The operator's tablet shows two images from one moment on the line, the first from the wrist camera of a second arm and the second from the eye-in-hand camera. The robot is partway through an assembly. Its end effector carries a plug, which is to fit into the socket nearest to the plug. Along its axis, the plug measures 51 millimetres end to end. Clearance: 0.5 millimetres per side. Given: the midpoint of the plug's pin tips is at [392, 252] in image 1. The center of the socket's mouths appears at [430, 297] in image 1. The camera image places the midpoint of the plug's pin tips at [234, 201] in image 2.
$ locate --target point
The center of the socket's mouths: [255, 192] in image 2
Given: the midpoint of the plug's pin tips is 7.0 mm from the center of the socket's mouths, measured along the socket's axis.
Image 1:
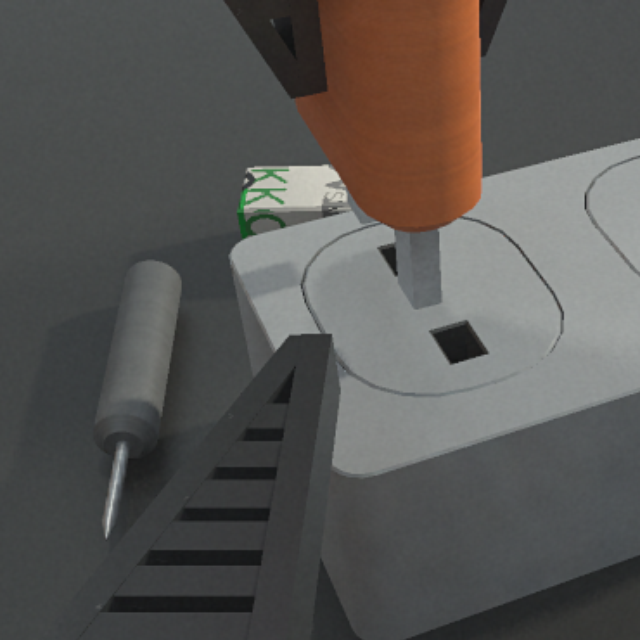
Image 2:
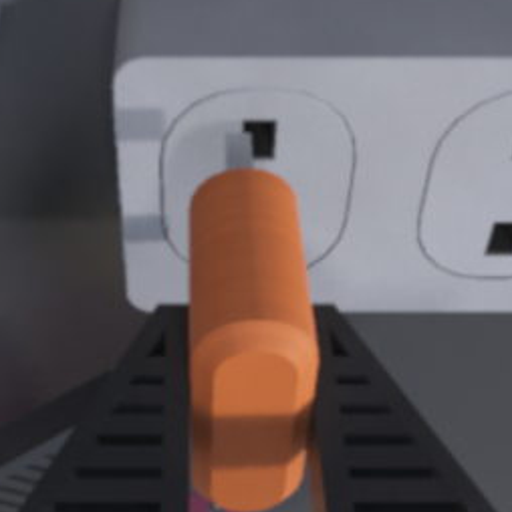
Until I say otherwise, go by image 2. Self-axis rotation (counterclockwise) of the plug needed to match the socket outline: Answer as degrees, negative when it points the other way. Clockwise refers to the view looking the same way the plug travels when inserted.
0
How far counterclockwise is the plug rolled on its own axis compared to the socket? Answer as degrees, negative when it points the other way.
0
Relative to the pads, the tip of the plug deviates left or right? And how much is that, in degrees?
1° left
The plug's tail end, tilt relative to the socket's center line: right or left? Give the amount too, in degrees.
1° right
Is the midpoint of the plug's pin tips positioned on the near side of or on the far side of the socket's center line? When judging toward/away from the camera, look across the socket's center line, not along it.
Near side
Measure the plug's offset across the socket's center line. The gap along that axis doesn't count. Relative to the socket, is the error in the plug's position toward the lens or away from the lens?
Toward the lens
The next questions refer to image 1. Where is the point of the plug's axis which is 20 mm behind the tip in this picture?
[383, 129]
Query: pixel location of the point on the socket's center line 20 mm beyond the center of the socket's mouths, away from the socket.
[421, 180]
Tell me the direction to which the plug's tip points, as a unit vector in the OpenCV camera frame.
[-0.01, 0.73, 0.68]
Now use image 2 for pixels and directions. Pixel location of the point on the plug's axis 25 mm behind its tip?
[242, 305]
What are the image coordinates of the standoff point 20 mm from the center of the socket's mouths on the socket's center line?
[260, 268]
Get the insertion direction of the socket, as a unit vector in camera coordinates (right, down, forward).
[0.00, -0.75, 0.67]
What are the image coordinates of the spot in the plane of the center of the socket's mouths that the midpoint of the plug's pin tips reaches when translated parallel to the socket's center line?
[233, 176]
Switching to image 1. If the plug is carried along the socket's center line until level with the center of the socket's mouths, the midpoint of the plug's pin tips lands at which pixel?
[396, 291]
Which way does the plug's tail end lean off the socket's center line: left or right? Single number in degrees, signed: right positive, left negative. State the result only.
1
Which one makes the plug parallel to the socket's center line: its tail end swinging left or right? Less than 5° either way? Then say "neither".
neither
